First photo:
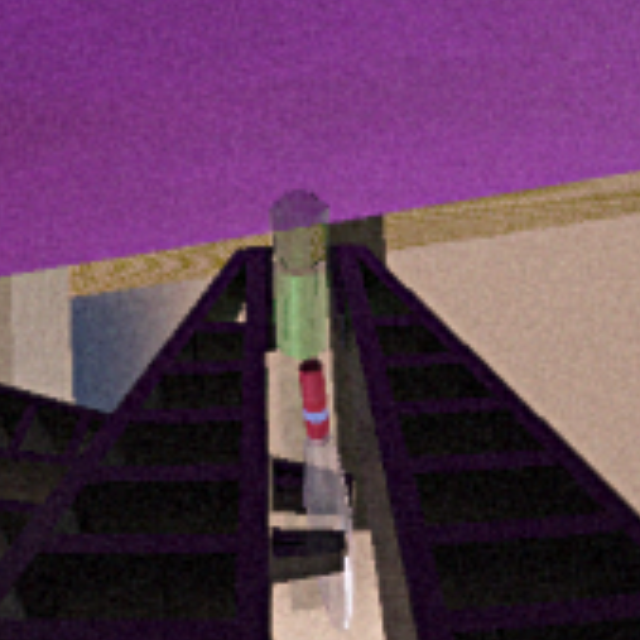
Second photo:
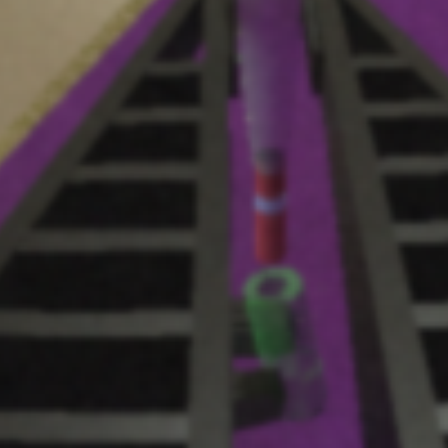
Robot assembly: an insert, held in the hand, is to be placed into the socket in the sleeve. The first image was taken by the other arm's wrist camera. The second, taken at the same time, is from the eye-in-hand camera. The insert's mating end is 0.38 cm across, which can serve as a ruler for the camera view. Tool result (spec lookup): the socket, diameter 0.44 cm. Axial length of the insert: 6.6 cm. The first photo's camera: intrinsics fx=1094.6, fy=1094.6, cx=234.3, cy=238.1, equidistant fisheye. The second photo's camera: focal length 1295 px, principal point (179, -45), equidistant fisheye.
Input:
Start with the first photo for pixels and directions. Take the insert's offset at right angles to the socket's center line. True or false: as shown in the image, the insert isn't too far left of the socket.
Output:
True
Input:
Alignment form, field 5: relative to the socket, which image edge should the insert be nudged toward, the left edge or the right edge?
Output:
Left edge
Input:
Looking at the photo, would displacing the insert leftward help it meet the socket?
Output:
Yes
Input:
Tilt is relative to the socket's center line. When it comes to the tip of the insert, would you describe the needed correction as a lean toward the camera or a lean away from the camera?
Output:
Away
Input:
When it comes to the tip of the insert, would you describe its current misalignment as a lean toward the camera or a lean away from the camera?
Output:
Toward
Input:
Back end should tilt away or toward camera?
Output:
toward
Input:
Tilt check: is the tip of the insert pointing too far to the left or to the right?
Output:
left
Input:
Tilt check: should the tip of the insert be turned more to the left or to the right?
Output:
right
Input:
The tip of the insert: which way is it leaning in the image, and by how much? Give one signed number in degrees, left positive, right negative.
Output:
5°
